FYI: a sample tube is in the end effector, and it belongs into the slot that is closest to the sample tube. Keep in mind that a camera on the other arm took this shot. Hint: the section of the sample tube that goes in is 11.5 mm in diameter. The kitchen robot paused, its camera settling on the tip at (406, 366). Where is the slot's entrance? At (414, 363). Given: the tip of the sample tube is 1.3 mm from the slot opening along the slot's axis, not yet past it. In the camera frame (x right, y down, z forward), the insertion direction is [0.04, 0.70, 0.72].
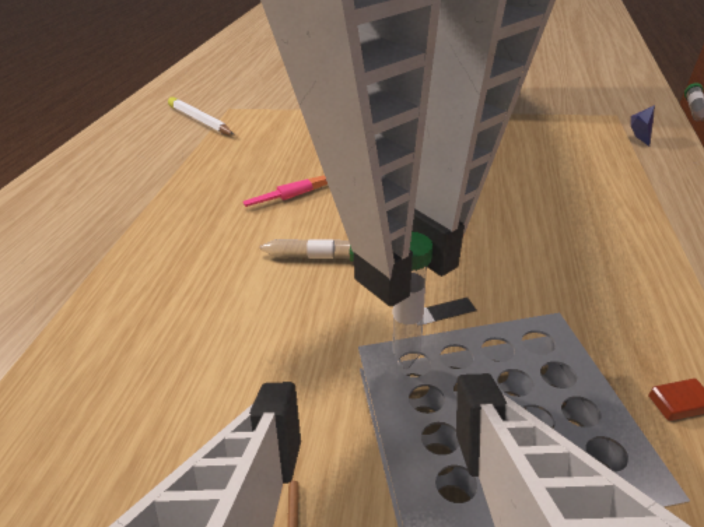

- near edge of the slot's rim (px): (413, 376)
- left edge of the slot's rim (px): (397, 362)
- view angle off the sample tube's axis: 40°
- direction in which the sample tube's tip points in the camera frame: [0.04, 0.70, 0.72]
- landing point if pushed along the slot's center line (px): (406, 368)
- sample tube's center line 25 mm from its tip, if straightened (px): (407, 325)

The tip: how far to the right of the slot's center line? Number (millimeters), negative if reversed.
-3

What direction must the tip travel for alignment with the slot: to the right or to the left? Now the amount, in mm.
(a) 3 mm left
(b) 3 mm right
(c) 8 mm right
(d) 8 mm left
b

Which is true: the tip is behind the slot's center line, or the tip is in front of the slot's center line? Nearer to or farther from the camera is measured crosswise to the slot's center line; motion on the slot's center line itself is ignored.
in front
